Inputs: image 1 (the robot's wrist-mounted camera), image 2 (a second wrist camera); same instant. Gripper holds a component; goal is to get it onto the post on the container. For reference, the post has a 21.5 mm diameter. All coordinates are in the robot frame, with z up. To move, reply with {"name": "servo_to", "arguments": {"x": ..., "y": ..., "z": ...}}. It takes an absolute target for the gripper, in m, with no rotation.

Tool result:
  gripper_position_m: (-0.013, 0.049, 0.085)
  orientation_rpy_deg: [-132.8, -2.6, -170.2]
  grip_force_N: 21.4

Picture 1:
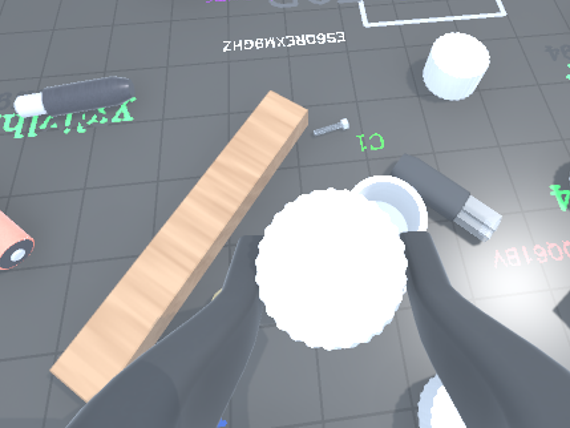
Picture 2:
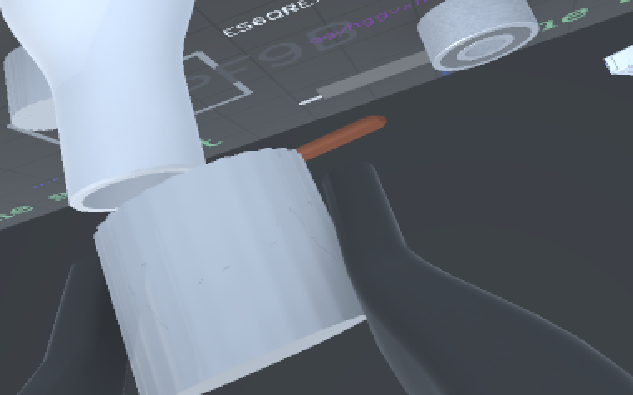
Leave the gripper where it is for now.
{"name": "servo_to", "arguments": {"x": -0.013, "y": 0.049, "z": 0.085}}
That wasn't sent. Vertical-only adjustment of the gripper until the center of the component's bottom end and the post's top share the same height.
{"name": "servo_to", "arguments": {"x": -0.013, "y": 0.049, "z": 0.078}}
